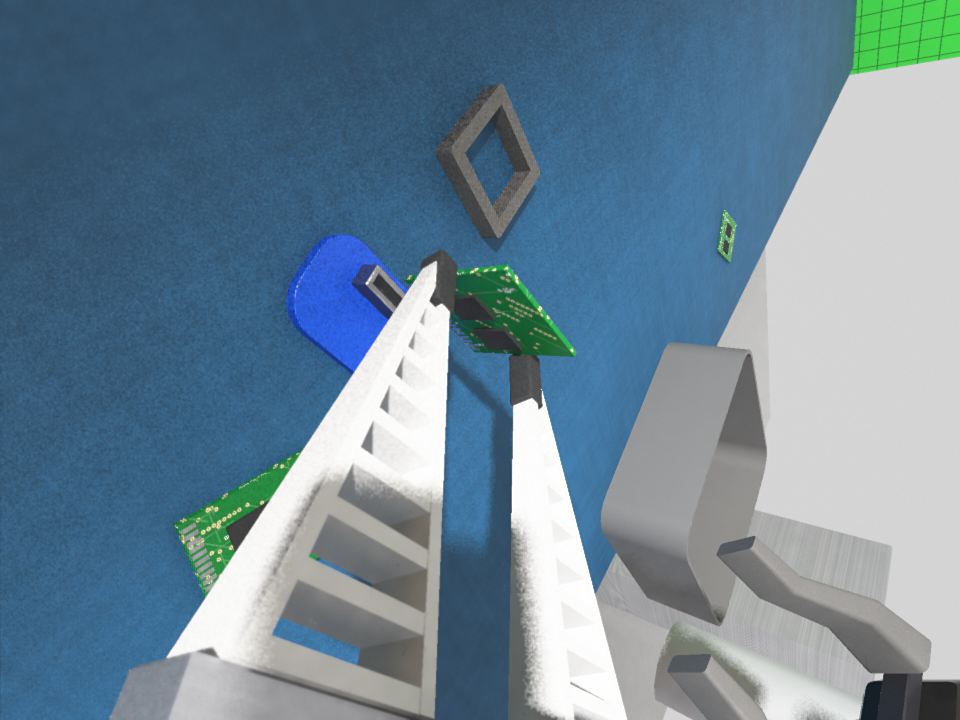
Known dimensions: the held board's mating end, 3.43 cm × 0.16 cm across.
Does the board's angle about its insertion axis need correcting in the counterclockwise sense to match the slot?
Yes.

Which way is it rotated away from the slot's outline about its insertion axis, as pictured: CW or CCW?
CW

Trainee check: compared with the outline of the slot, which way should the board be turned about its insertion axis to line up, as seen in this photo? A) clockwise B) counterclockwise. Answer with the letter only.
B

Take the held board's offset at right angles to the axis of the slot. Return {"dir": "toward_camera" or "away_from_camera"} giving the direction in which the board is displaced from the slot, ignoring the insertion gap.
{"dir": "toward_camera"}

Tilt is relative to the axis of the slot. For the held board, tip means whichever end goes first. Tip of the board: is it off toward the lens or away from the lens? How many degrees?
Away from the lens, 7.5°

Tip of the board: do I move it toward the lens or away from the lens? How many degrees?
Toward the lens, 7.5°

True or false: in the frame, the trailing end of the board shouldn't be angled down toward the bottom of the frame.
False
